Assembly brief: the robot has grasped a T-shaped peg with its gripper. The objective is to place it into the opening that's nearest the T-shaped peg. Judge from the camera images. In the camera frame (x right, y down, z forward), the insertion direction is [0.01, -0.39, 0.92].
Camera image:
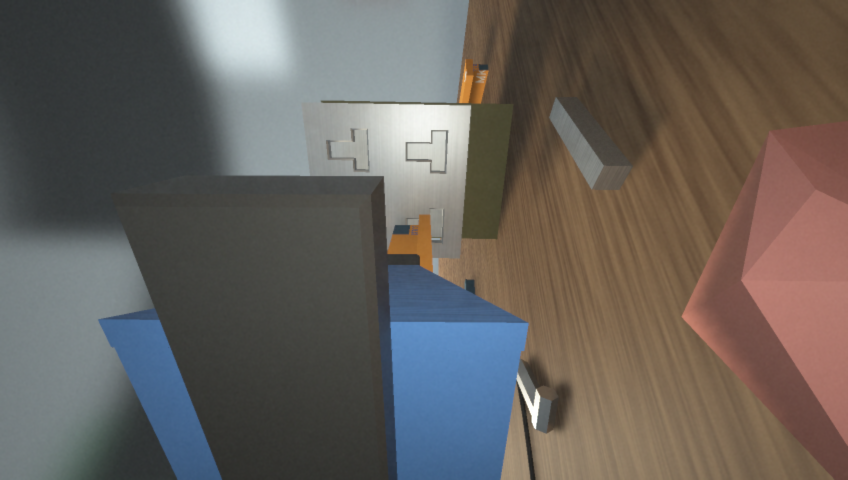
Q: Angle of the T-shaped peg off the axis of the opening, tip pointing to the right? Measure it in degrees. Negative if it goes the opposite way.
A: 0
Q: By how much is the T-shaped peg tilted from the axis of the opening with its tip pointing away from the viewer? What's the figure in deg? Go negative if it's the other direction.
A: 0
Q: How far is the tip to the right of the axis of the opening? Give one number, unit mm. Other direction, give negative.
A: -6.5
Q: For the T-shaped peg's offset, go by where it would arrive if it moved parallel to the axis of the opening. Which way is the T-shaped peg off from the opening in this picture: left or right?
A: left
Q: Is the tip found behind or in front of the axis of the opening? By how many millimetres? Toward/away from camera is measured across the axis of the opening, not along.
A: behind, 0.5 mm
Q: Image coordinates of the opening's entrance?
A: [424, 226]
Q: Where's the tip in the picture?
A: [412, 231]
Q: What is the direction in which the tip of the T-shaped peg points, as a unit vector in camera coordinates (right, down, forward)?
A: [0.01, -0.39, 0.92]
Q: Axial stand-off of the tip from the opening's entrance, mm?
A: 7.3 mm
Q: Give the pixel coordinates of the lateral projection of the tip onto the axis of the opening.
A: [424, 231]
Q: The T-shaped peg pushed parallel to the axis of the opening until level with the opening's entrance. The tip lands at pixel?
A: [413, 226]
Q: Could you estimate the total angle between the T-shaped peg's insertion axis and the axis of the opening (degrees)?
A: 0°
